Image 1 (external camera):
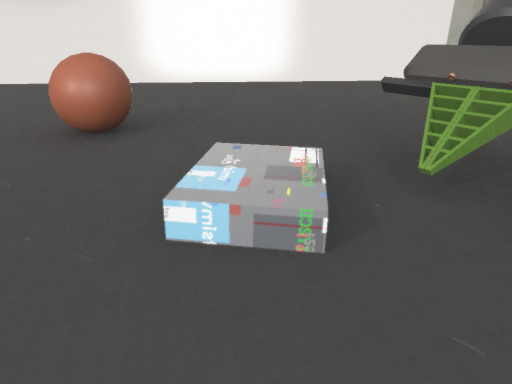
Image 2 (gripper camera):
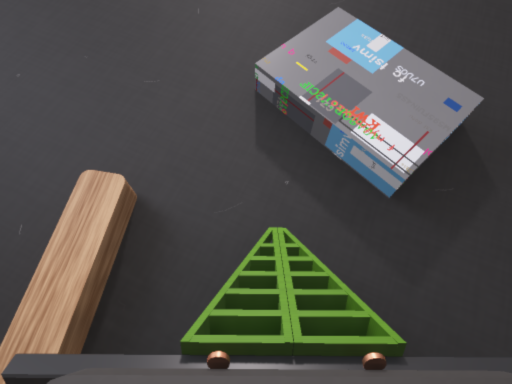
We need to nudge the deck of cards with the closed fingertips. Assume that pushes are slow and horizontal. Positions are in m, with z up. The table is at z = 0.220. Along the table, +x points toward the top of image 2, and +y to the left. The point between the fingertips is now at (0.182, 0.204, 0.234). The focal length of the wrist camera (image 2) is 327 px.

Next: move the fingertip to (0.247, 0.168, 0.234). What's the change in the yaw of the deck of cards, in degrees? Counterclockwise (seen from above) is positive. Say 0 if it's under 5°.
0

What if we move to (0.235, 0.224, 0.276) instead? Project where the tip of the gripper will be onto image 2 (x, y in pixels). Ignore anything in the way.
(226, 54)

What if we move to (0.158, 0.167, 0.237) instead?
(381, 291)
